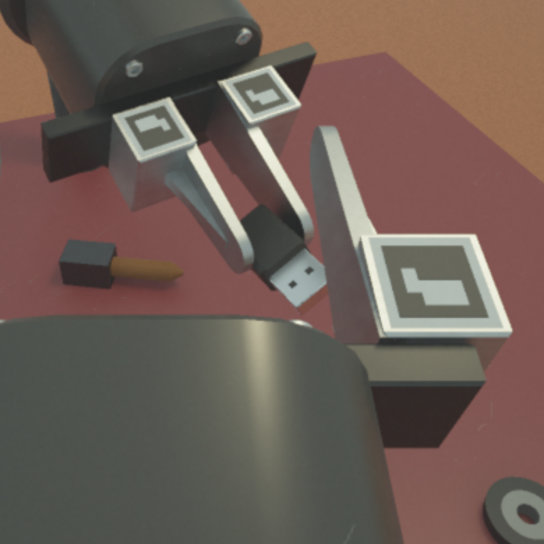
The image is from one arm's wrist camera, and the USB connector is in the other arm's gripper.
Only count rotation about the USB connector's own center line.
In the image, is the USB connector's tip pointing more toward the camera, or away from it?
Toward
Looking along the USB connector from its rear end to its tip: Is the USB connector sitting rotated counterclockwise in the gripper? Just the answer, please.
No
